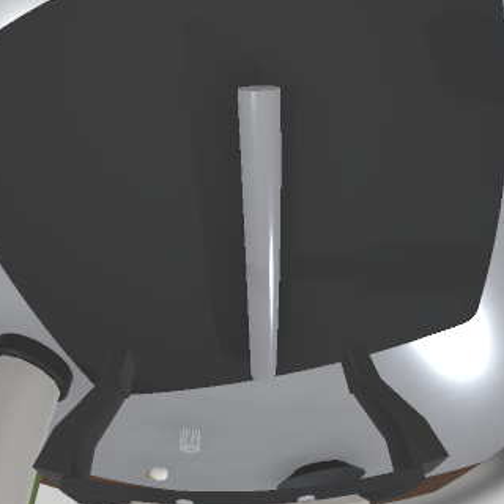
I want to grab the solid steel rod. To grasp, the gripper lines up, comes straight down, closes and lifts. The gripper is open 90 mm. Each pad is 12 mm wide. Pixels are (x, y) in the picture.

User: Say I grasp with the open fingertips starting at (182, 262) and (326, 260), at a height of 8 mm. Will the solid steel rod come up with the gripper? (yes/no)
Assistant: yes
